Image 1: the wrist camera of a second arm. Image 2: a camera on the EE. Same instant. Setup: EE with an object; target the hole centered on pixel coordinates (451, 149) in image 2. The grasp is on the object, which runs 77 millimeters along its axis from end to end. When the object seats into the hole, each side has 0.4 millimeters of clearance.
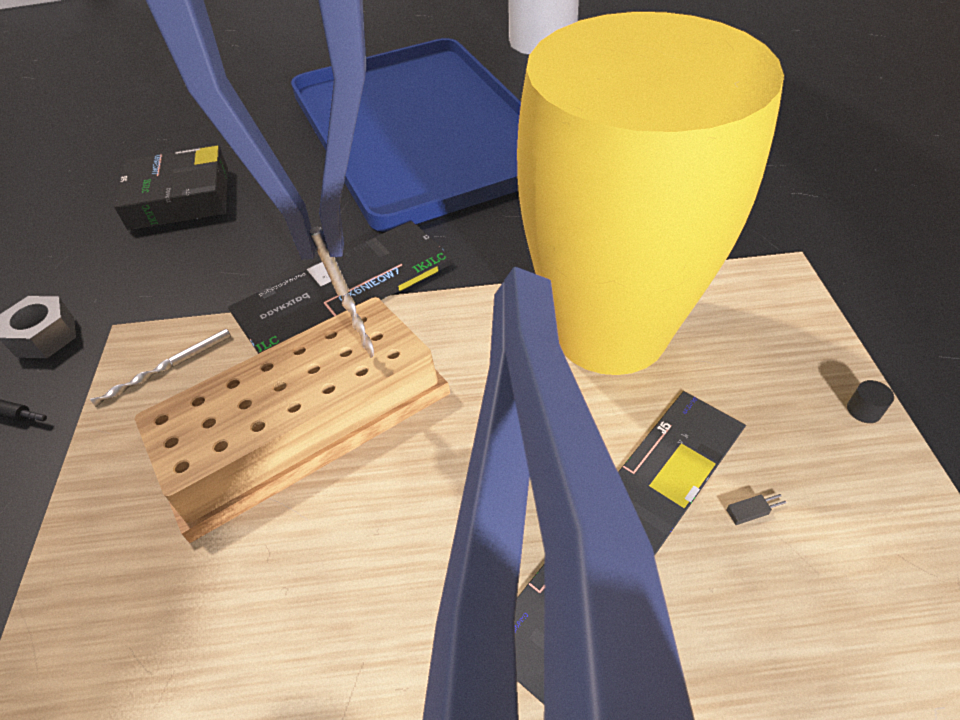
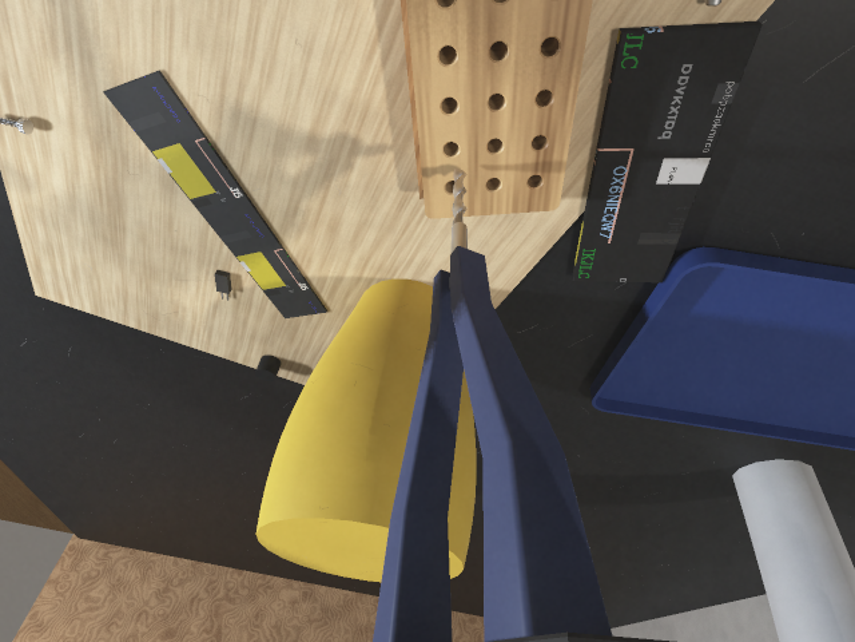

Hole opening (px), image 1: [361, 370]
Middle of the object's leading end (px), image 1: [371, 353]
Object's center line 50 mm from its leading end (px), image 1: [337, 278]
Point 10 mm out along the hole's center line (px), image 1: [356, 355]
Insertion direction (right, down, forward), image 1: [0.12, 0.72, 0.68]
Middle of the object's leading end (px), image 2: [460, 172]
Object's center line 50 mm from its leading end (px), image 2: [459, 240]
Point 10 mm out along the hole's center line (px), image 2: [452, 163]
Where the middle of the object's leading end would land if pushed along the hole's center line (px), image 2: [459, 167]
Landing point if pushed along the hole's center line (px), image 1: [373, 359]
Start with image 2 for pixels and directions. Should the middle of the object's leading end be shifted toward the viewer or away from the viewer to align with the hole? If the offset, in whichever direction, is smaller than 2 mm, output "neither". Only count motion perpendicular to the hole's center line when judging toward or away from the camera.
Toward
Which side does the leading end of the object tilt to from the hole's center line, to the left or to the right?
Right
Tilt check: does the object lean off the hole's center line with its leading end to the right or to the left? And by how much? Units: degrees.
Right, 3°
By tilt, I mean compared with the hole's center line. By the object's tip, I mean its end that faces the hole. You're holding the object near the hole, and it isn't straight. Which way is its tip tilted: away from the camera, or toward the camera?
away
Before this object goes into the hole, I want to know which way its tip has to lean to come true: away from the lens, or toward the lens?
Toward the lens
